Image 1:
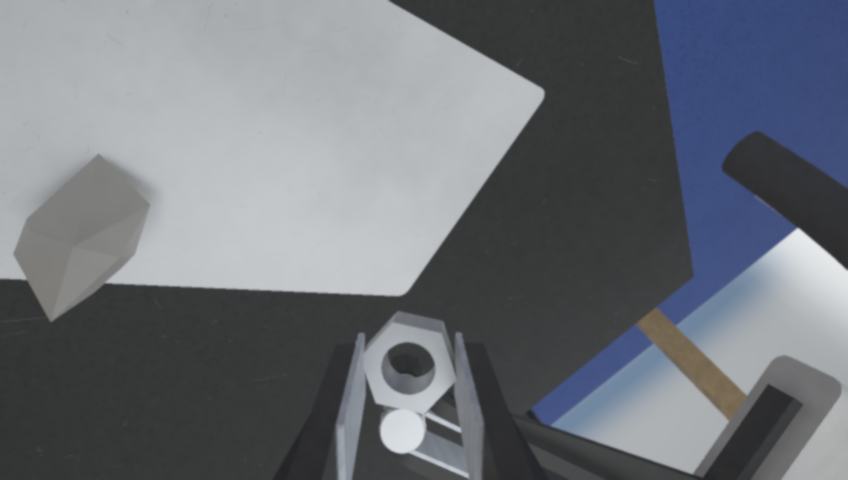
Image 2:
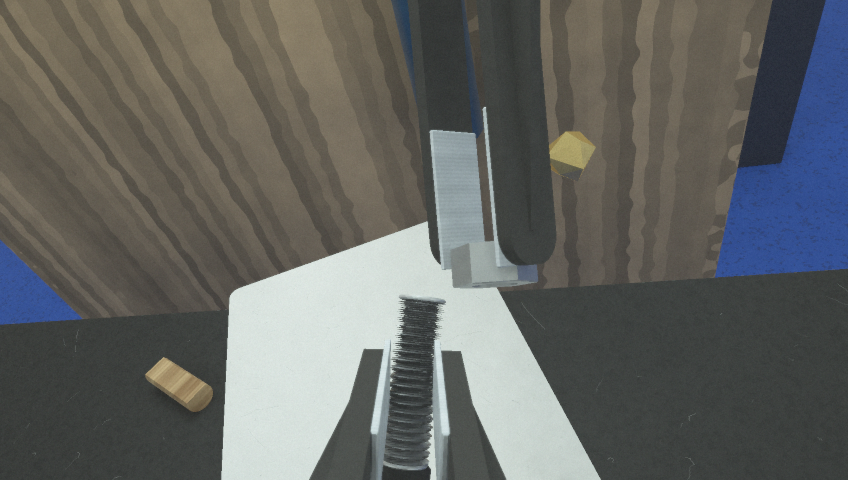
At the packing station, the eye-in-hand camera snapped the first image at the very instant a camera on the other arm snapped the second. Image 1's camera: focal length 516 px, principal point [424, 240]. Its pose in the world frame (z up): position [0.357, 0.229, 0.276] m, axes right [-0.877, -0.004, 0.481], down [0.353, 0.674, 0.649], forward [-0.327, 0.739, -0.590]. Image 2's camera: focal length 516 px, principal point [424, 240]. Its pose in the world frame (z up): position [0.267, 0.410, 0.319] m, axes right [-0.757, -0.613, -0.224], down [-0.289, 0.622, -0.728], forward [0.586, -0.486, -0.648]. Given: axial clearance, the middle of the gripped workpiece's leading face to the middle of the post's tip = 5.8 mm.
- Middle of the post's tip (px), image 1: [402, 430]
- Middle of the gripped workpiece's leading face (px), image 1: [412, 353]
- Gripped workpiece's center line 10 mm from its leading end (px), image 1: [408, 368]
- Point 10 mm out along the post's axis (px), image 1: [401, 445]
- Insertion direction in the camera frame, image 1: [-0.03, 0.03, 1.00]
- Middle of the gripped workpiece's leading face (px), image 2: [495, 285]
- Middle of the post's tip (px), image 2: [422, 297]
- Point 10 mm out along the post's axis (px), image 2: [427, 256]
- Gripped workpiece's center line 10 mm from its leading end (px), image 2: [492, 247]
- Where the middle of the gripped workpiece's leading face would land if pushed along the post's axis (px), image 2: [493, 307]
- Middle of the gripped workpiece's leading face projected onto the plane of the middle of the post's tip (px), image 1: [412, 349]

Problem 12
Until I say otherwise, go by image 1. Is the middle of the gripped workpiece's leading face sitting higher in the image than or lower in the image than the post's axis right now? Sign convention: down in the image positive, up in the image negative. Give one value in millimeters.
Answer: -21

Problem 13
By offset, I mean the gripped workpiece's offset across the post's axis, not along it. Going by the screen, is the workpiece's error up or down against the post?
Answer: The error is up on the screen.

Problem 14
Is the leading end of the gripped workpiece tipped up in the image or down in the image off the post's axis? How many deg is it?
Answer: Up, 8°

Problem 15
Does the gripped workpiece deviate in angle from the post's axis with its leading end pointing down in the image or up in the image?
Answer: Up

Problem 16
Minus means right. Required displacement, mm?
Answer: 3 mm

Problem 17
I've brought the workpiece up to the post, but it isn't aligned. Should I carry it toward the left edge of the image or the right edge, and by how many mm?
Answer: The left edge, 3 mm

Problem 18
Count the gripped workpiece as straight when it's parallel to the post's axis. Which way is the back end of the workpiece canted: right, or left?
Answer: It's canted left.

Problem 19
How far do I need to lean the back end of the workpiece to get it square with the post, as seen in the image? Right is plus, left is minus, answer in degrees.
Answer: 6°
